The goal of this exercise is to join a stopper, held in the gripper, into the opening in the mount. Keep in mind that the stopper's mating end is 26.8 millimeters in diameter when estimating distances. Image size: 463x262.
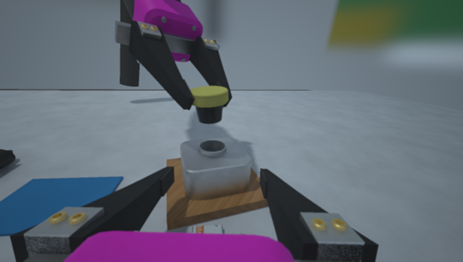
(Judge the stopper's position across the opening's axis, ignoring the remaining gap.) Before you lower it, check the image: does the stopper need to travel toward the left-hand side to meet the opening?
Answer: No

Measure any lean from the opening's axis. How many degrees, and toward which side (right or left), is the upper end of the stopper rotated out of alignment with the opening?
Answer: 5° to the left
